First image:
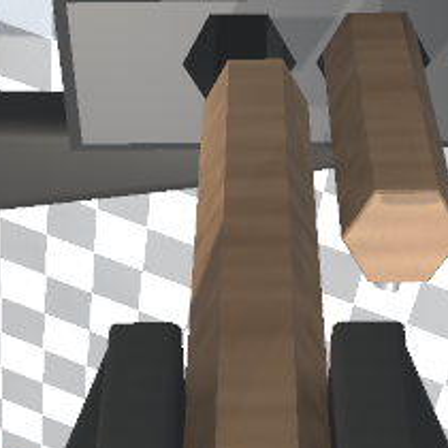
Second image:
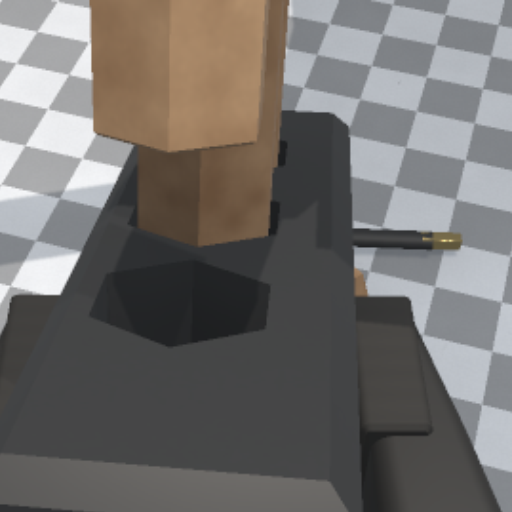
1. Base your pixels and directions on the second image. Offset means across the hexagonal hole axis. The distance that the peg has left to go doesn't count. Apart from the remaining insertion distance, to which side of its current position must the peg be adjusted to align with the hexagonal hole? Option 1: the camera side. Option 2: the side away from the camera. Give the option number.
1
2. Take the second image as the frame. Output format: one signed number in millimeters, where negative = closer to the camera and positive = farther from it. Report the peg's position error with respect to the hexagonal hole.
2.4
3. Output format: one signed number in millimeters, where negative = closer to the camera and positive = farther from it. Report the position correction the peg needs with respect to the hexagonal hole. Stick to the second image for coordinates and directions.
-2.4
